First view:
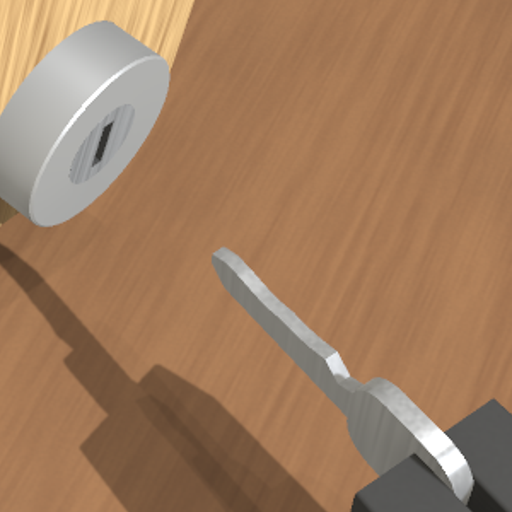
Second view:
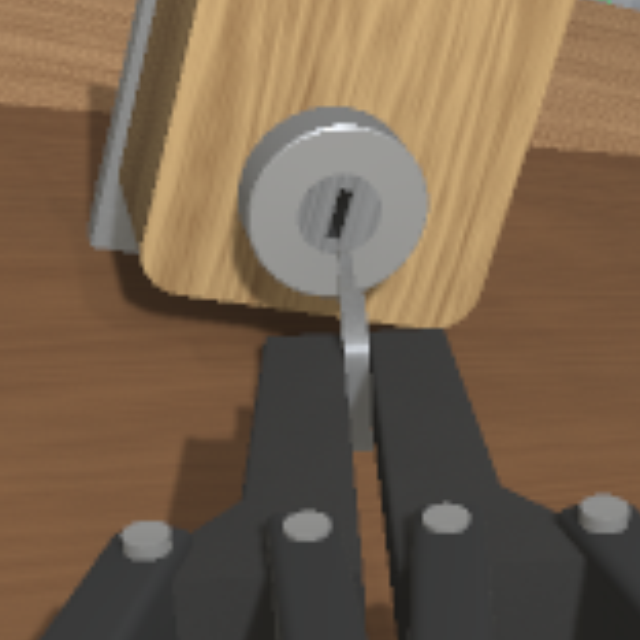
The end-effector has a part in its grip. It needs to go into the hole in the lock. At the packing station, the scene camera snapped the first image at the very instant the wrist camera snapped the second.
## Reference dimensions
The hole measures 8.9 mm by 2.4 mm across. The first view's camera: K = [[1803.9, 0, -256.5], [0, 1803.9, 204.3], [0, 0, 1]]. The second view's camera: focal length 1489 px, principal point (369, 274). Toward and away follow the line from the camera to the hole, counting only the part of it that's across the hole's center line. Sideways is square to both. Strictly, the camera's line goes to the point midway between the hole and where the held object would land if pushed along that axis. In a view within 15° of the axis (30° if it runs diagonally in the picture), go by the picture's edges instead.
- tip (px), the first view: (217, 254)
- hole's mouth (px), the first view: (102, 144)
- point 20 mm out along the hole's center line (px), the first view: (207, 222)
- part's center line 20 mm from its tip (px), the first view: (314, 355)
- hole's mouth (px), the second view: (339, 214)
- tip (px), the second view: (343, 256)
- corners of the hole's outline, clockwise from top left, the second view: (339, 188), (353, 191), (339, 239), (326, 237)
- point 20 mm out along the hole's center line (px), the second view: (369, 263)
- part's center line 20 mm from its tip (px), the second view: (349, 311)
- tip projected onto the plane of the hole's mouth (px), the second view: (307, 192)
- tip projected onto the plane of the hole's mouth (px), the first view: (78, 150)
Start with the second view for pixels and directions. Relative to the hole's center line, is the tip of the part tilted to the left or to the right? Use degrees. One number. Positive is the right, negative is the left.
9
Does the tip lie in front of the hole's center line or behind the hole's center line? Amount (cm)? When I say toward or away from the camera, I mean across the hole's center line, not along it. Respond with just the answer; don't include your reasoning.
0.7 cm in front
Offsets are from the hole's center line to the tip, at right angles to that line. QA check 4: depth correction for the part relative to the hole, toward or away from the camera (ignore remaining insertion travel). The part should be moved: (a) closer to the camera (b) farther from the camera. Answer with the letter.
b
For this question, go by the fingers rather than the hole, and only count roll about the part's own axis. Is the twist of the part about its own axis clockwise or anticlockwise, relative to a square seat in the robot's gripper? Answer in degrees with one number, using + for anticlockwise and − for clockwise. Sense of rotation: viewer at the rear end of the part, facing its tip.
0
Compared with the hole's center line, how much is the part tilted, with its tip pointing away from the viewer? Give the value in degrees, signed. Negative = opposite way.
8
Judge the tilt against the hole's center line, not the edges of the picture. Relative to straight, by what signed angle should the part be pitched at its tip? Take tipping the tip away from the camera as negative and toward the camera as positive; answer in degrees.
+8°
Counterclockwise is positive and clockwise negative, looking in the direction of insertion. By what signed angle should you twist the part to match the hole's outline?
-17°
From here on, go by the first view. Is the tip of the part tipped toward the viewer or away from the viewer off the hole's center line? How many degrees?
8° away
